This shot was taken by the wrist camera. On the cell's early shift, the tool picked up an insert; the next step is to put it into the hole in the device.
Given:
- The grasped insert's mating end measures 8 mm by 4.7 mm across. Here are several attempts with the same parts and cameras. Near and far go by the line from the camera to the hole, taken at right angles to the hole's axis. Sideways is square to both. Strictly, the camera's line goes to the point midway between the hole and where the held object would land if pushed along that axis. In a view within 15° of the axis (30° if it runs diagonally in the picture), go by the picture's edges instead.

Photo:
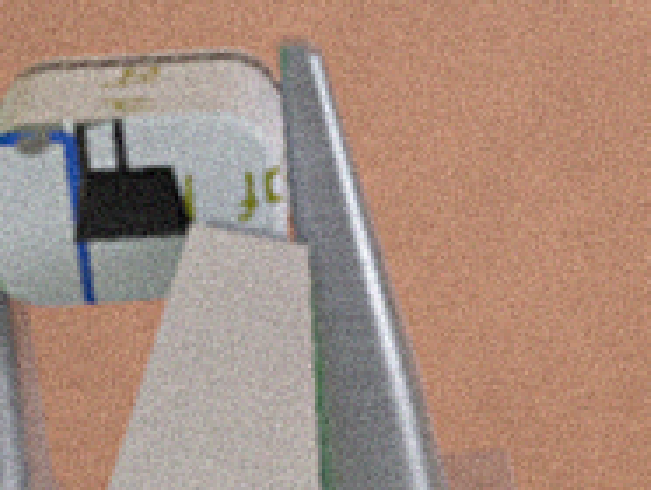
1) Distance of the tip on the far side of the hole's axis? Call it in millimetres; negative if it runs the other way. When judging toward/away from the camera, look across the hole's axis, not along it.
2
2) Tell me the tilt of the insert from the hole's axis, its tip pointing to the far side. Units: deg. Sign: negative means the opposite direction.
3
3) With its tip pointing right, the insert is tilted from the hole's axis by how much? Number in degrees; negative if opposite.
1
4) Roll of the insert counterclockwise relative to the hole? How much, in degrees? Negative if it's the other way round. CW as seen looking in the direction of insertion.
-16
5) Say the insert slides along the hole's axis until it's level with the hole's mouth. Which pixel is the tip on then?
[244, 252]
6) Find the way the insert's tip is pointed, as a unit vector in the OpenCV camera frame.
[-0.05, -0.37, 0.93]

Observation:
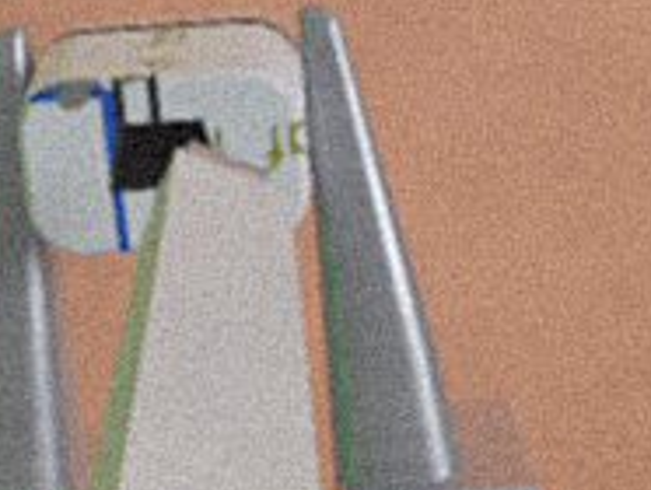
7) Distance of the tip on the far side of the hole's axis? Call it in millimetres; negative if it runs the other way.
-3
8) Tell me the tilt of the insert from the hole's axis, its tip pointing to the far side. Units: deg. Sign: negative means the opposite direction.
-3
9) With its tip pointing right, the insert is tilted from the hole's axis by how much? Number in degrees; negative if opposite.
-1
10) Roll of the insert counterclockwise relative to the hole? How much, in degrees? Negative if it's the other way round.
-26
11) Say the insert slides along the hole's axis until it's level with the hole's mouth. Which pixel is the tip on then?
[221, 131]
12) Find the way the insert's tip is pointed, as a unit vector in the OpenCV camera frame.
[-0.08, -0.47, 0.88]

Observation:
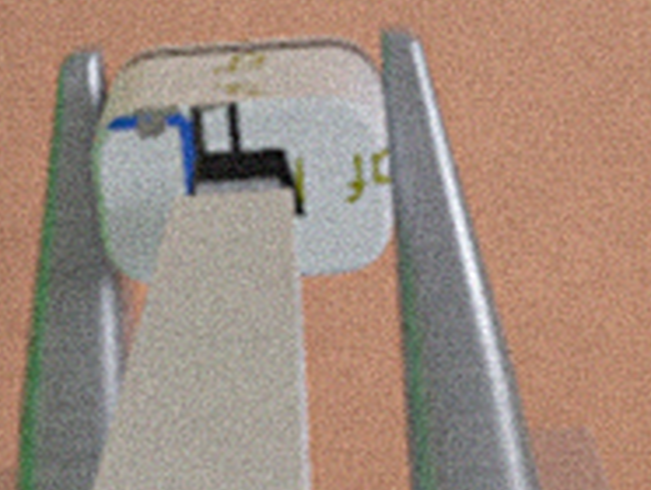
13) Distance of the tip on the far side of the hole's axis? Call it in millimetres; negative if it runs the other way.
0
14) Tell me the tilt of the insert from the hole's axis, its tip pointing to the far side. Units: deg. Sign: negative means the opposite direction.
0
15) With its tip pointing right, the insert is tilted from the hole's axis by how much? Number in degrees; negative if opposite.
0
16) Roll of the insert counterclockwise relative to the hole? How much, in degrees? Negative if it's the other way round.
0
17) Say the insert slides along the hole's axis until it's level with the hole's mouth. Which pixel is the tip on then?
[243, 184]
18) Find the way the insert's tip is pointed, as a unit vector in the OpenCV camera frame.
[-0.06, -0.43, 0.90]

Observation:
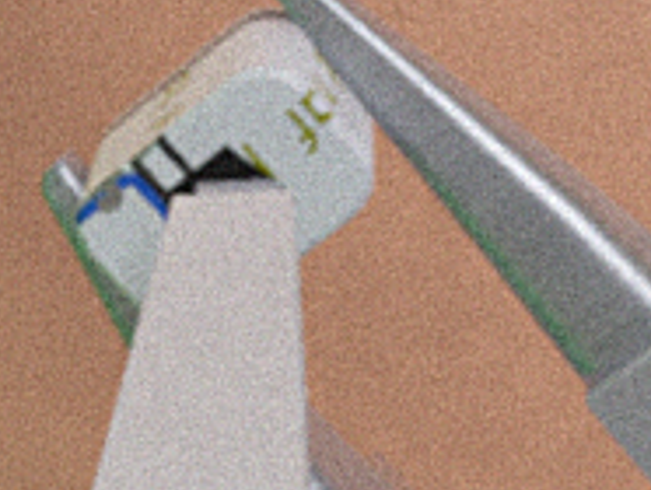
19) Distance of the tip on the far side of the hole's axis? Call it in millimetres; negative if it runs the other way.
-2
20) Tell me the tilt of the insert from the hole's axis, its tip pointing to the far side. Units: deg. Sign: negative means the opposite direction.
1
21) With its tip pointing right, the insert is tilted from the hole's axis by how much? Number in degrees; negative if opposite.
-1
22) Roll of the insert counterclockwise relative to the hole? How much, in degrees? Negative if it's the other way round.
-36
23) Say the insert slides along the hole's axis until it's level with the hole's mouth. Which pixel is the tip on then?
[244, 177]
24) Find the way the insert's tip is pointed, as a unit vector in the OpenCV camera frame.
[-0.06, -0.43, 0.90]

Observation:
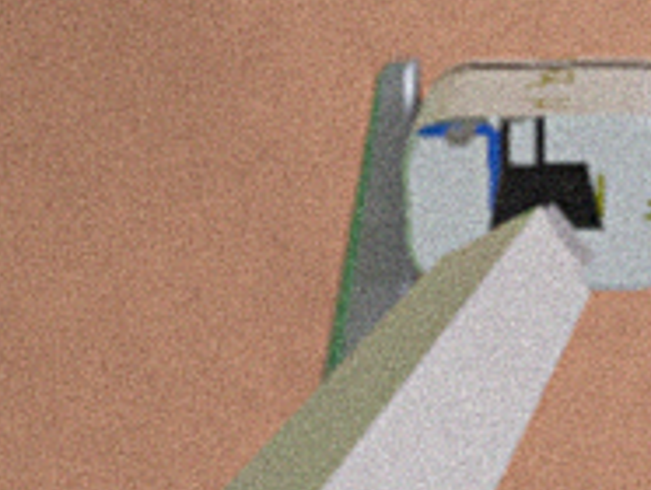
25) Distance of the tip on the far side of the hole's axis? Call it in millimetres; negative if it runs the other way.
0
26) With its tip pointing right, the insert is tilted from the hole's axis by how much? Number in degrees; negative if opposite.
10
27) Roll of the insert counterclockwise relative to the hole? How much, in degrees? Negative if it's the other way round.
29
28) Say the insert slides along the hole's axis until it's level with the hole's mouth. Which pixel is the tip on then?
[543, 197]
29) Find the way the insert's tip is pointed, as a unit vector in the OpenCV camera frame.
[0.27, -0.38, 0.89]

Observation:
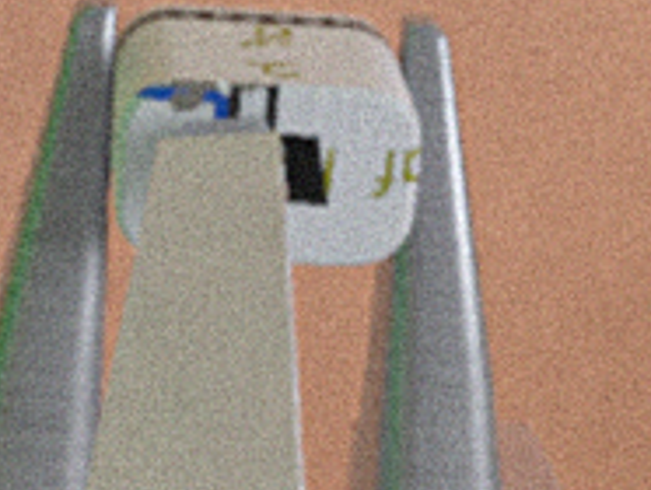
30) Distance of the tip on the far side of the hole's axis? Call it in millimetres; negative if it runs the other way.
-3
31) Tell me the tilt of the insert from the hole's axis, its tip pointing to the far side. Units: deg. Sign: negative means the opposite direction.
0
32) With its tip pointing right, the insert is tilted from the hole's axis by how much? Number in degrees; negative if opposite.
5
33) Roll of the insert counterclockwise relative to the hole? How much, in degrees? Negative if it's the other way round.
9
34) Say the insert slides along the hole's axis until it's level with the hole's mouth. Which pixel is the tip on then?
[225, 143]
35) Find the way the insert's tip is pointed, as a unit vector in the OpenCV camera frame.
[-0.07, -0.51, 0.86]

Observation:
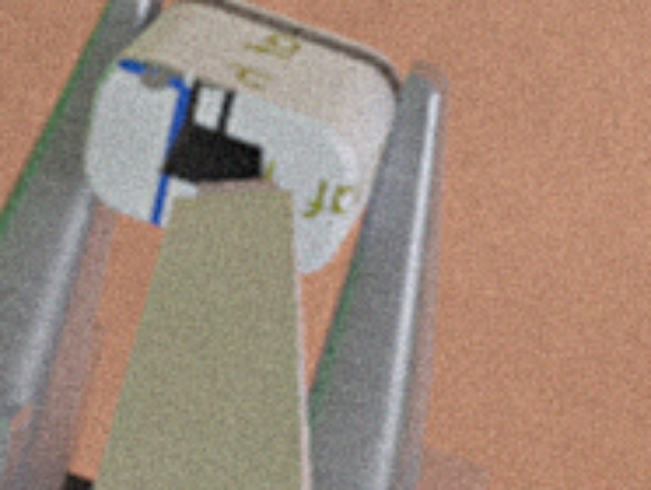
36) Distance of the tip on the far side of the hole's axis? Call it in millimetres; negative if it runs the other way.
-6
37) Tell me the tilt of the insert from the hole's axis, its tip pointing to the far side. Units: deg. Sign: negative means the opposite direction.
14
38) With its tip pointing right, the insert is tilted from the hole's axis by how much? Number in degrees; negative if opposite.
-11
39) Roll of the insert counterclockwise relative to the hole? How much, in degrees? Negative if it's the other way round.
19
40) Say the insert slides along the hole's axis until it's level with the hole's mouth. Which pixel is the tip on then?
[292, 140]
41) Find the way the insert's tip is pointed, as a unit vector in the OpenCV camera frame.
[-0.06, -0.43, 0.90]

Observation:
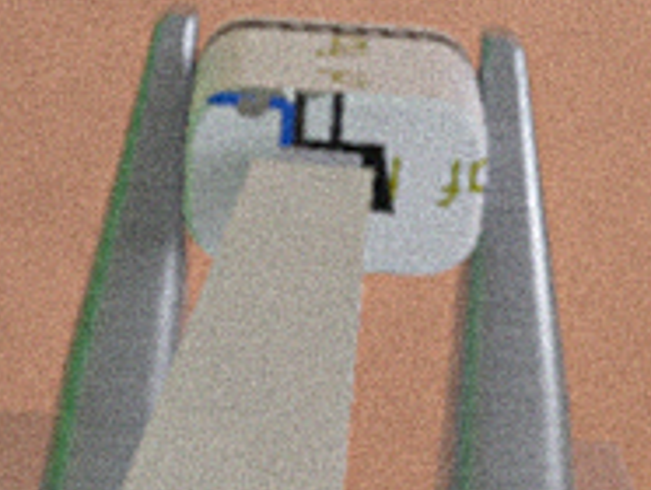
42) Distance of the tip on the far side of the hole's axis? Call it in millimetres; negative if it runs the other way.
-1
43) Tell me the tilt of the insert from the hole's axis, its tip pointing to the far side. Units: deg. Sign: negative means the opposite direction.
0
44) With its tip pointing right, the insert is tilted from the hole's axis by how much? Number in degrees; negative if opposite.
5
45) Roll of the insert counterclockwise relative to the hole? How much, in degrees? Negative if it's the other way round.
0
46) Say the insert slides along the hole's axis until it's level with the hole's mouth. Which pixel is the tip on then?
[317, 166]
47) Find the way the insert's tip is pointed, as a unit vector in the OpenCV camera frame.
[0.03, -0.47, 0.88]
